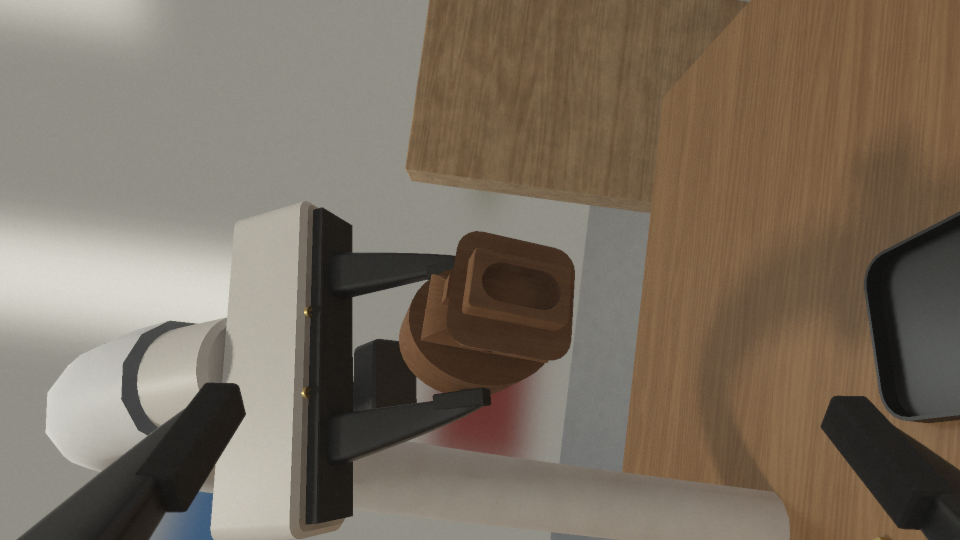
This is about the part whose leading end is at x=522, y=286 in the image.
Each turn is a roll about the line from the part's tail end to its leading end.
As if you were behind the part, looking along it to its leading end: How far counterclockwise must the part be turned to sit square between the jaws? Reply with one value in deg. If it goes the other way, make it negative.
-11.8

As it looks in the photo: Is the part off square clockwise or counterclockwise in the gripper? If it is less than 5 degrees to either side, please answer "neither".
Clockwise

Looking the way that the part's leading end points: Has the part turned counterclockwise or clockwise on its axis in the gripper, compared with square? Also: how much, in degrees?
11.8 degrees counterclockwise
